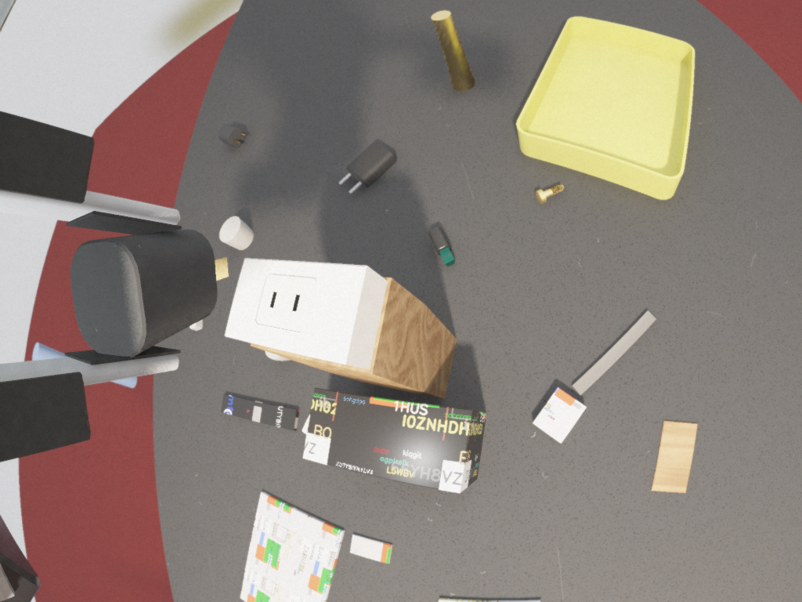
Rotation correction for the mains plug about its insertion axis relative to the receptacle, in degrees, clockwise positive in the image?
+6.2

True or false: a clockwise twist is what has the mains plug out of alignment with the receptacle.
False

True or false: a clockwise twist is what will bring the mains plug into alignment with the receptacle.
True

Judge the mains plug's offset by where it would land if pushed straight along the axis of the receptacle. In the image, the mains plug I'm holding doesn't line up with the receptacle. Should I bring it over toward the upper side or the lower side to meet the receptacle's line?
lower

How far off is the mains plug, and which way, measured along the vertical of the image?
0.8 mm toward the top

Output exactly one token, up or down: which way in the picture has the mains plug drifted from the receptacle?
up

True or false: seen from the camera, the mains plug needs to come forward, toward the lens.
True

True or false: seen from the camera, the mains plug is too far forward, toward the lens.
False

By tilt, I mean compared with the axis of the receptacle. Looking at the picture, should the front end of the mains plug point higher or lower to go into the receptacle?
lower

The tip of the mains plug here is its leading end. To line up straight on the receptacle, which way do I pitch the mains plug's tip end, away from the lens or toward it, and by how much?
Toward the lens, 27.3°

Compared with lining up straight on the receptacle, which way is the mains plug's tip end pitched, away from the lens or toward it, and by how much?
Away from the lens, 27.3°

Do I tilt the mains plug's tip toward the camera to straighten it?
Yes.
